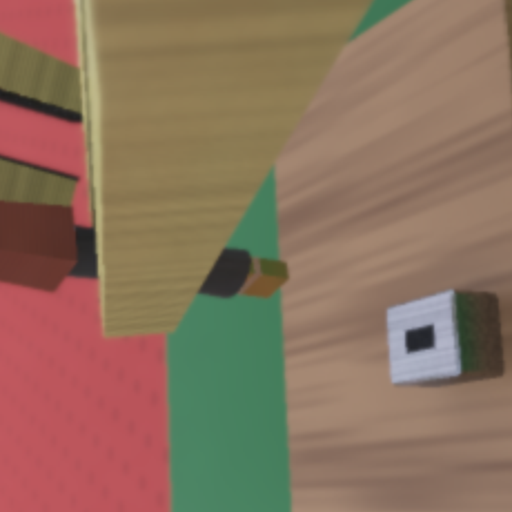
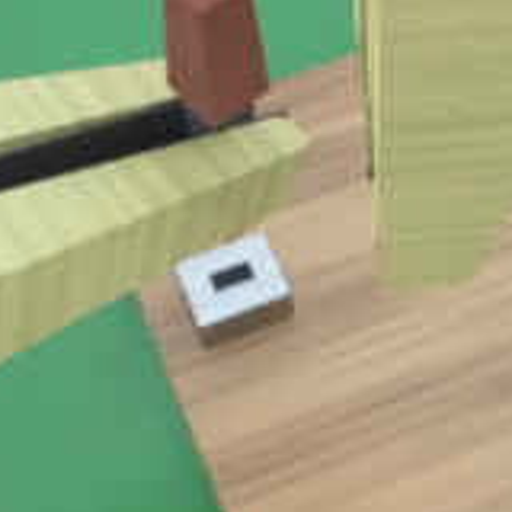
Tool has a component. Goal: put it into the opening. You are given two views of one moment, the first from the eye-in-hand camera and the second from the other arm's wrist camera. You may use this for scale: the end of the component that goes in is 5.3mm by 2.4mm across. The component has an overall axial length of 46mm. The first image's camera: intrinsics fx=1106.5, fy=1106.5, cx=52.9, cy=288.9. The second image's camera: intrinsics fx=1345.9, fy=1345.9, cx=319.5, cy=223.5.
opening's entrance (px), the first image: (419,339)
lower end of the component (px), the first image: (277,280)
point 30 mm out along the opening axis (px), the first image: (218,328)
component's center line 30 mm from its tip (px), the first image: (56,249)
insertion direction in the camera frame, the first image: [0.94, 0.06, 0.33]
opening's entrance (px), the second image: (232,276)
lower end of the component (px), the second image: (235,228)
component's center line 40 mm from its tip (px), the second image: (210,20)
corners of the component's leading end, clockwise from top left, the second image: (212,233), (246,209), (258,222), (224,247)
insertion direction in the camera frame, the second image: [0.03, 0.56, 0.83]
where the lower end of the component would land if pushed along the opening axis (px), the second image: (248,314)
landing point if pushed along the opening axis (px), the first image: (416,290)
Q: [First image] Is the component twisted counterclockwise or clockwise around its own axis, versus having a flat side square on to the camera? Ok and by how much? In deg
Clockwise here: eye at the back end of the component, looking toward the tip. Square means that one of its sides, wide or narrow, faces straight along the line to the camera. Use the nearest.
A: counterclockwise, 33°
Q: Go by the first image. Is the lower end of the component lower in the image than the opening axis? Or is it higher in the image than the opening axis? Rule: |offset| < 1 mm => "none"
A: higher
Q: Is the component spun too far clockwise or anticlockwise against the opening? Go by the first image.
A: anticlockwise
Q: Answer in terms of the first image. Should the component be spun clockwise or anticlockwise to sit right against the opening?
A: clockwise
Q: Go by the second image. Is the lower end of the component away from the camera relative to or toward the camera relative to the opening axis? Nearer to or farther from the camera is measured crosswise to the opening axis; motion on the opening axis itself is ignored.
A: toward
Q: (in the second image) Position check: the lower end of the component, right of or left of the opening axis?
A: right
